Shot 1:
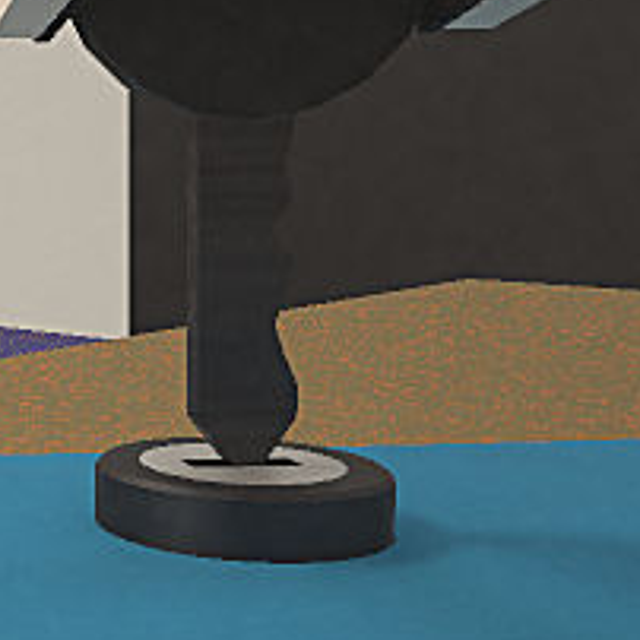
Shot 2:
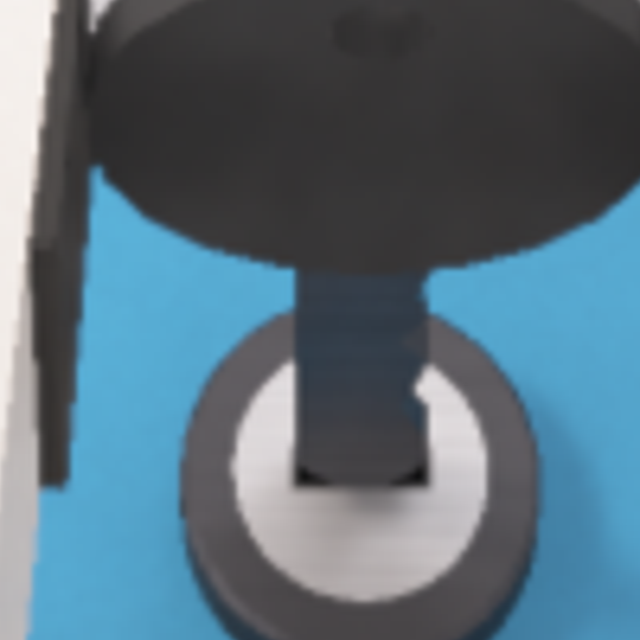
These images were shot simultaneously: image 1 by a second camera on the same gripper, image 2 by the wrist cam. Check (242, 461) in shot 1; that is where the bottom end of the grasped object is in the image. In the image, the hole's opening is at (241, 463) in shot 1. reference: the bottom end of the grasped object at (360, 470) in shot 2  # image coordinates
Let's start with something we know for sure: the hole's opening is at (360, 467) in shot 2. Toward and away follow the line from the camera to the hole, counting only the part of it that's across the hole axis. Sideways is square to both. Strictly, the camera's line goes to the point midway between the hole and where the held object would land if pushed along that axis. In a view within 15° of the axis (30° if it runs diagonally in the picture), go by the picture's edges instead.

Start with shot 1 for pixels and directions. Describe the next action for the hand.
It's lined up and straight, so slide it straight in.
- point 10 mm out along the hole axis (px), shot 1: (242, 311)
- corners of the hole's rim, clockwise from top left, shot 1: (180, 460), (286, 458), (302, 465), (194, 468)
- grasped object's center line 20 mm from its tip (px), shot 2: (368, 270)
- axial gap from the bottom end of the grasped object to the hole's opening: 0 mm
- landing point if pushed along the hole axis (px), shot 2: (360, 471)
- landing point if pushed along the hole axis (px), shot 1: (242, 463)
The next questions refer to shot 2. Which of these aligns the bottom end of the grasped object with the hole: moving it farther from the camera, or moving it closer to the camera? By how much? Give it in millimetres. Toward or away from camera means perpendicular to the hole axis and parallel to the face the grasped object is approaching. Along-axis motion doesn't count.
0 mm
